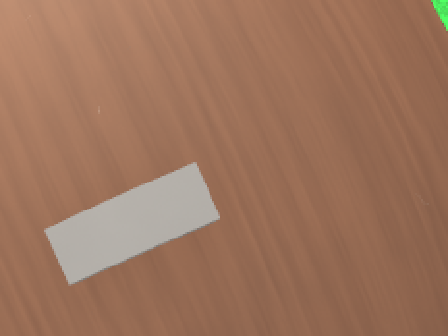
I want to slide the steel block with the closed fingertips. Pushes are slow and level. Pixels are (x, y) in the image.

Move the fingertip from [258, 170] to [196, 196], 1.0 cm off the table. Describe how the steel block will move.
It slides along with almost no turn.
